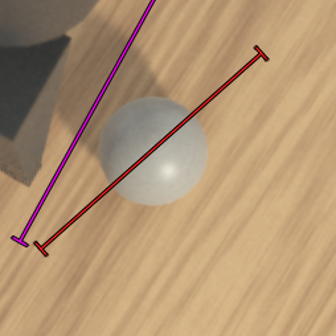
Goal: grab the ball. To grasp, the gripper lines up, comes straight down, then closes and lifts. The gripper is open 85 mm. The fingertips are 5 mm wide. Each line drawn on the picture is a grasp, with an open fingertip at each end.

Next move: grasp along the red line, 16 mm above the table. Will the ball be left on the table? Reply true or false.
false
